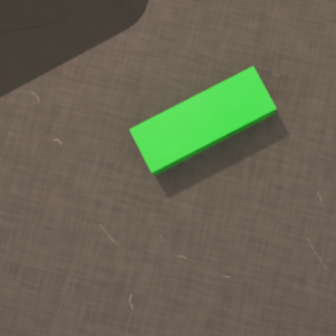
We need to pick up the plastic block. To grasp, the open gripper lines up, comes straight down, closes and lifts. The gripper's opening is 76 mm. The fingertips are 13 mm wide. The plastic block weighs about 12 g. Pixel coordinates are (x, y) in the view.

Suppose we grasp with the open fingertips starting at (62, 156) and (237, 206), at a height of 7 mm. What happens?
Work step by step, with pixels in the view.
Way in: clear.
The fingers overlap it by 4 mm from their tips.
They meet a corner or a slope.
That's too steep for friction to hold.
Answer: It slips out as the fingers close.
